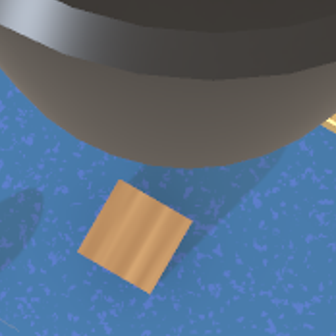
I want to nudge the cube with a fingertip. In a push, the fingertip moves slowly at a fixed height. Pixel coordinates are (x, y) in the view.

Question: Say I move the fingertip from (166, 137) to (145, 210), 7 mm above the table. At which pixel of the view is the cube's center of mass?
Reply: (136, 237)

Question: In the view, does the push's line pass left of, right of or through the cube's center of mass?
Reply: Through it

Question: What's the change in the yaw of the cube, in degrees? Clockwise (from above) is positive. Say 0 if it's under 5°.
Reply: 0
